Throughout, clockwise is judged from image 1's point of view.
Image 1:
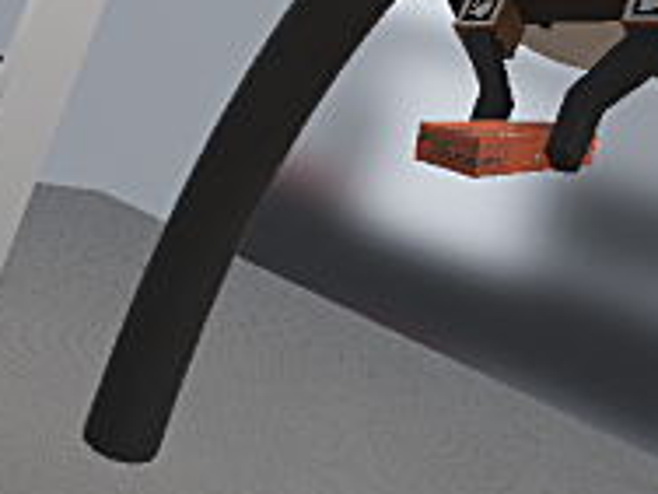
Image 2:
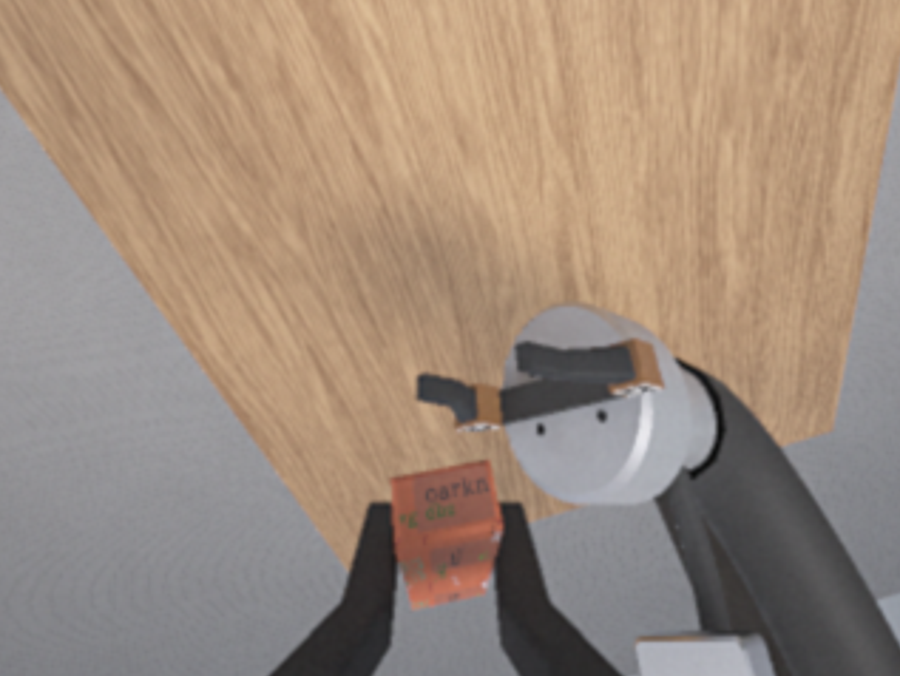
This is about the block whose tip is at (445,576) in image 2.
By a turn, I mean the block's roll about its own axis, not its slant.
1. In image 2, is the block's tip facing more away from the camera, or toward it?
away
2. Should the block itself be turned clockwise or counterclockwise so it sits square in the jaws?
counterclockwise
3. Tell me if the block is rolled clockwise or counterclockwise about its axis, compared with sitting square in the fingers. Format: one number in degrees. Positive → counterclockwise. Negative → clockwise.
-9
